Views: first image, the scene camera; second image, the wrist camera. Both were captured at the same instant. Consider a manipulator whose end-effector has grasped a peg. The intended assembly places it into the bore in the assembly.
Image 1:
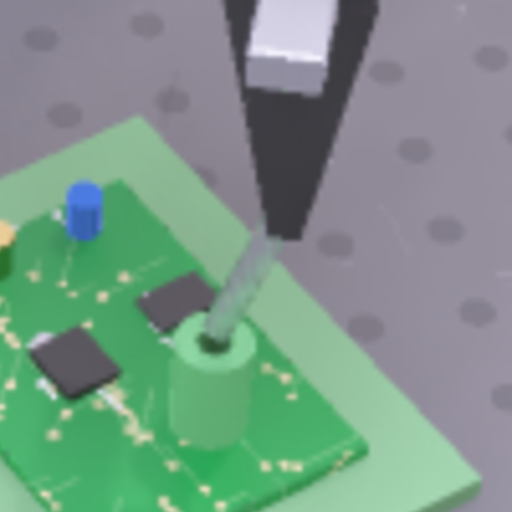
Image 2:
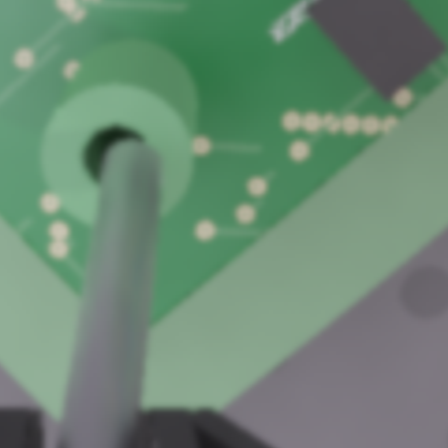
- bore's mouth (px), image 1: (214, 341)
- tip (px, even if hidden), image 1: (216, 330)
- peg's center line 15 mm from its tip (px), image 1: (253, 265)
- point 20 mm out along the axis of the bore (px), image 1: (223, 243)
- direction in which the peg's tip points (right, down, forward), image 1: [-0.26, 0.62, 0.74]
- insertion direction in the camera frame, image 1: [0.01, 0.69, 0.73]
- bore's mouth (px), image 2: (116, 158)
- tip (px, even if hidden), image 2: (134, 161)
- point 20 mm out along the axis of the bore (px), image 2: (90, 253)
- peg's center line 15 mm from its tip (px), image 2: (117, 289)
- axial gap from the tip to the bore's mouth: 0.8 mm
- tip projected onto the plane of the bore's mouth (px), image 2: (135, 158)
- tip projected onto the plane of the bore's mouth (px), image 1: (216, 334)
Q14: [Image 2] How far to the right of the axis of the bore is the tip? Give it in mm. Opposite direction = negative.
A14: 1.3
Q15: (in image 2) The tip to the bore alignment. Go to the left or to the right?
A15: left
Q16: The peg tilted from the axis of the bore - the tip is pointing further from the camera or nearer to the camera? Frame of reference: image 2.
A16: nearer
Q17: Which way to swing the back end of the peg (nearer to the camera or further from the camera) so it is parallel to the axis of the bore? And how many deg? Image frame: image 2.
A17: 16° nearer
